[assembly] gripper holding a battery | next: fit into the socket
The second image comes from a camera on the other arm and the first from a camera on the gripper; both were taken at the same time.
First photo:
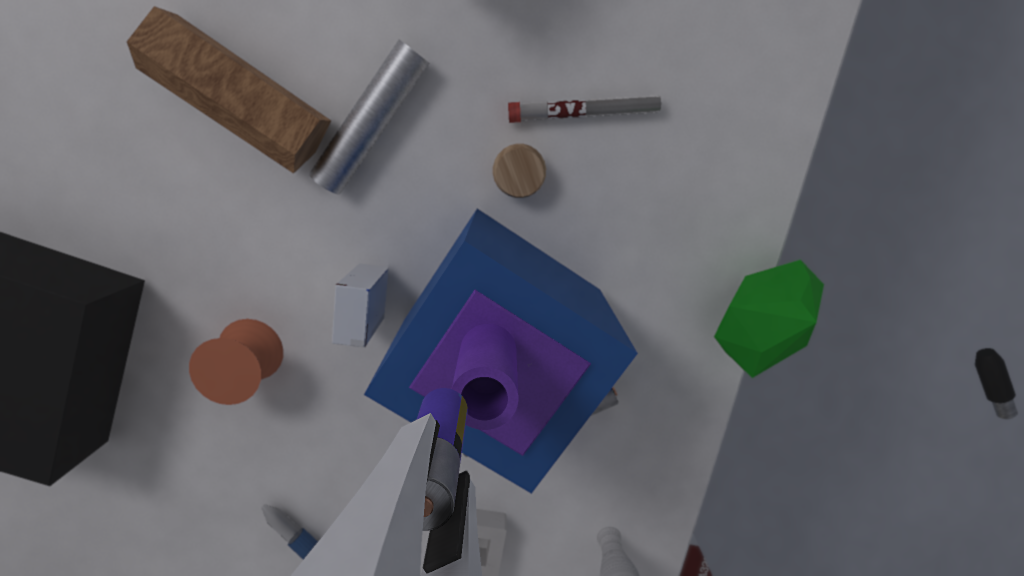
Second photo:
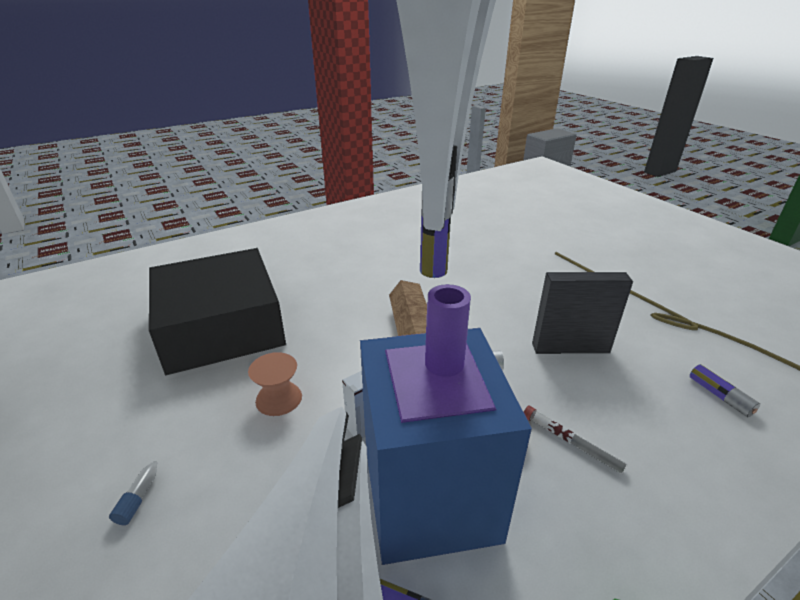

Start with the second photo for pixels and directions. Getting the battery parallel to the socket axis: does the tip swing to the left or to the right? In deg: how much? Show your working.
Tip at (433, 271)
20 mm back along its center line: (435, 236)
If it were straight, that would be at (435, 236)
The difference has a component of 0.0 px to the left
At about 2.06 px/mm, that's 0.0 / 2.06 = 0.0 mm
Its rear end leans asin(0.0 / 20) = 0° that way
Final answer: 0°

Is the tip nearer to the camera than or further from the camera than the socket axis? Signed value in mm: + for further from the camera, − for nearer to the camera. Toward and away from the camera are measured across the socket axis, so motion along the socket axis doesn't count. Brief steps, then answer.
The second photo: tip at (433, 271), socket at (449, 295)
The first photo: tip at (444, 409), socket at (484, 398)
Let g be the gap along the axis, d the offset away from the second photo's camera, and s the offset to the right in the second photo
s ≈ -8.6 mm
In the second photo it looks 11.8 mm out along the axis: 0.83 g + 0.55 d + 0.01 s = 11.8
In the first photo it looks 4.0 mm out along the axis: 0.41 g - 0.63 d - 0.65 s = 4.0
Solving: g = 8.8 mm, d = 8.3 mm
Final answer: 8.3

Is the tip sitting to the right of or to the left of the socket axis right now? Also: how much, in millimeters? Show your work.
Tip at (433, 271), socket at (449, 295)
Gap along the axis ≈ 8.8 mm
Pushed straight in, it lands at (432, 286)
Its miss has a component of 16.9 px to the left
Scale that way ≈ 1.96 px/mm
Offset = 16.9 / 1.96 = 8.6 mm
Final answer: 8.6 mm left

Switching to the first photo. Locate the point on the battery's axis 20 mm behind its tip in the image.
(437, 440)

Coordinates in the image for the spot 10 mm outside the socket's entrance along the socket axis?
(483, 412)

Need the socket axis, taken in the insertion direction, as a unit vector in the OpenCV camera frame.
[-0.01, -0.25, 0.97]

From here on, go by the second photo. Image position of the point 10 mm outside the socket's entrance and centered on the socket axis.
(450, 278)

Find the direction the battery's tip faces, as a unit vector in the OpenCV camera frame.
[0.00, 0.83, 0.56]

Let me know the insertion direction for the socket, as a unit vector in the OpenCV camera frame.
[0.00, 0.83, 0.56]

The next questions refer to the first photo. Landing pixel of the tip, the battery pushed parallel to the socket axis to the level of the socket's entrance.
(447, 397)
